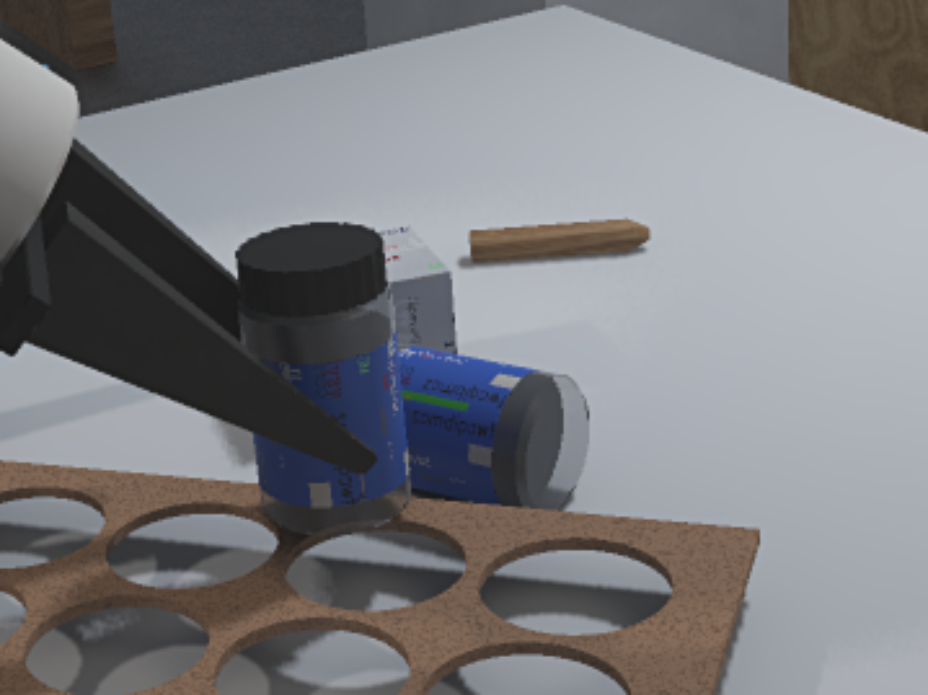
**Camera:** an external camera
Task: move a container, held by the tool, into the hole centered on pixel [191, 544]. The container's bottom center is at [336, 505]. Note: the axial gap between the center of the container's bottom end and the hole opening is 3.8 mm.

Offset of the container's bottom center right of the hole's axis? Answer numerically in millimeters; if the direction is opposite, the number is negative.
39

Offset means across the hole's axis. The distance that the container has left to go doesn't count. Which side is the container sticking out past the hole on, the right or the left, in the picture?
right

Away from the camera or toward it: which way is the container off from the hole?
away

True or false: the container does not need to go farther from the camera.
True

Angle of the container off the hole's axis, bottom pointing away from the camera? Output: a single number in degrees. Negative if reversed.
-2.3

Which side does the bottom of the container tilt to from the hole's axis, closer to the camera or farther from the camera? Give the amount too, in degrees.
Closer, 2.3°

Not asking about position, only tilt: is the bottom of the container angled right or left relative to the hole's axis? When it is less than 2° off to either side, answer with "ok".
ok
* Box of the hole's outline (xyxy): [105, 502, 278, 588]
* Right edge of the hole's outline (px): [278, 535]
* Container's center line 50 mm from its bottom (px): [317, 329]
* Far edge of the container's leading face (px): [331, 477]
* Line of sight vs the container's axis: 64.1°
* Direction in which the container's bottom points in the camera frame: [0.15, 0.94, 0.31]
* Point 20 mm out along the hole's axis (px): [182, 476]
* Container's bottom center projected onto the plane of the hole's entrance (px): [337, 517]
